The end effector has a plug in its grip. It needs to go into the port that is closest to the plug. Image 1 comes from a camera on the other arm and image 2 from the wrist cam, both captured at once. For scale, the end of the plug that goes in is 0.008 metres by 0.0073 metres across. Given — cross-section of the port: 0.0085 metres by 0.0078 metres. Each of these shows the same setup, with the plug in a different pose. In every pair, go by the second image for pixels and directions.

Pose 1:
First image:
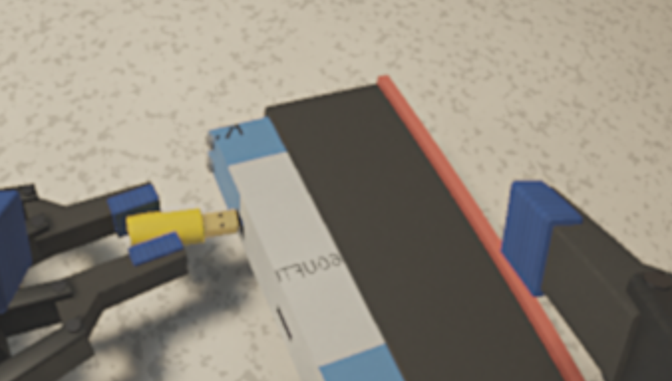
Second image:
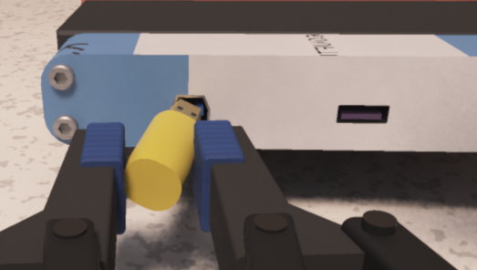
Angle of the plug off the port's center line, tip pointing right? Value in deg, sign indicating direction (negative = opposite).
9
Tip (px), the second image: x=184, y=116
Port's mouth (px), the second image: x=190, y=112
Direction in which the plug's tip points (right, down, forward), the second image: [0.21, -0.39, 0.90]
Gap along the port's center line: 0.9 mm

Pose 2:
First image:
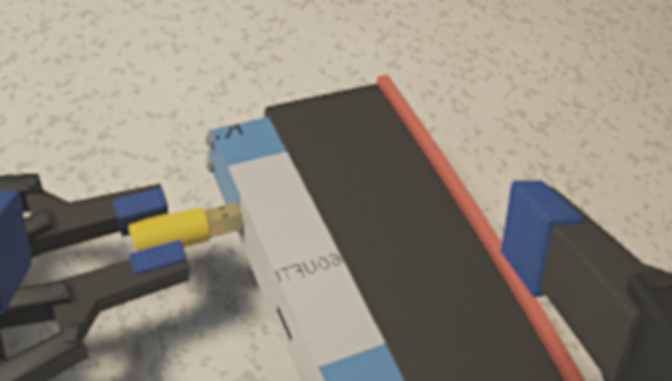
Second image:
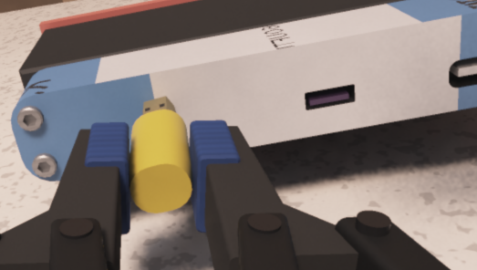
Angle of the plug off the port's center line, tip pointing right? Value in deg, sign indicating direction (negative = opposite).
1
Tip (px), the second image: x=159, y=111
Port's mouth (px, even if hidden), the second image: x=162, y=127
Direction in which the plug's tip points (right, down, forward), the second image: [-0.01, -0.44, 0.90]
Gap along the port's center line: 0.2 mm
